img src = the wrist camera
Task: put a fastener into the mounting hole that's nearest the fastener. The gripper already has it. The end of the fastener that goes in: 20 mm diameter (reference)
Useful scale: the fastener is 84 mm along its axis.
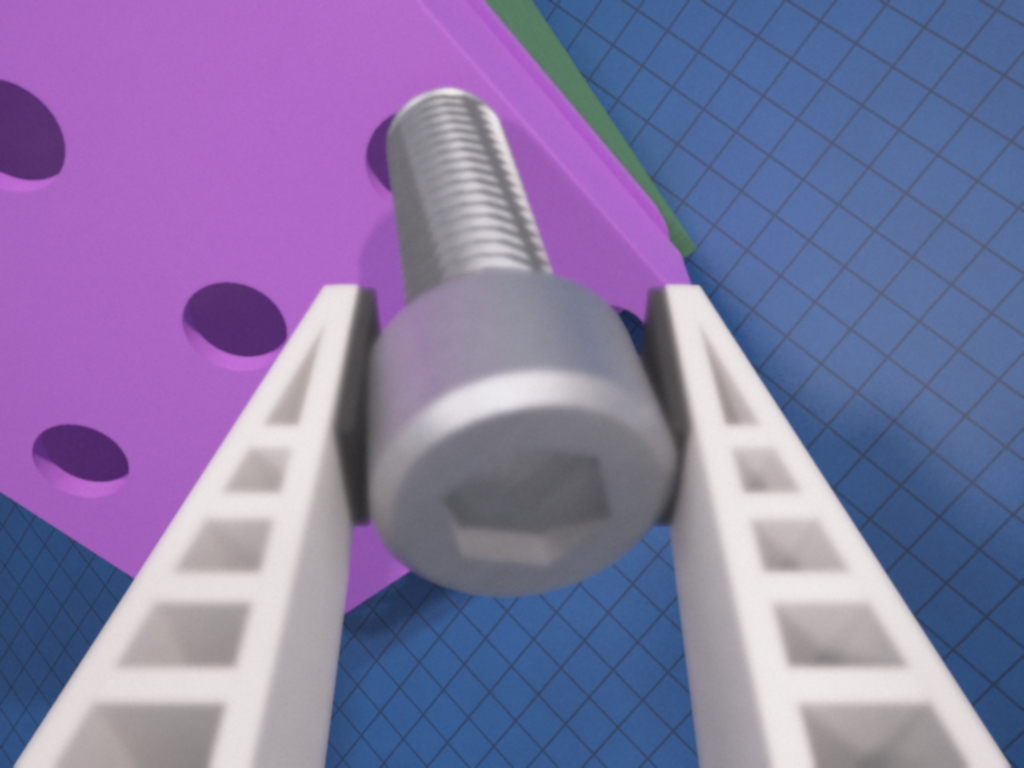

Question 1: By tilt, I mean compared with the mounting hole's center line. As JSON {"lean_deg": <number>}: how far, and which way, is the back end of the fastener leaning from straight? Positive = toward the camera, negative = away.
{"lean_deg": -3}
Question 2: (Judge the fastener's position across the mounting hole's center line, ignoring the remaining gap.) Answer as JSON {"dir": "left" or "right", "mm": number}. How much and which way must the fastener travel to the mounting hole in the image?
{"dir": "left", "mm": 3}
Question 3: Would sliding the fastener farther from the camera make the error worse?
No
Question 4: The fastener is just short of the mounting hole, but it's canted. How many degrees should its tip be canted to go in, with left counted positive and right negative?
-9°
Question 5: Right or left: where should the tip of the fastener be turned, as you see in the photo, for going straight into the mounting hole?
right
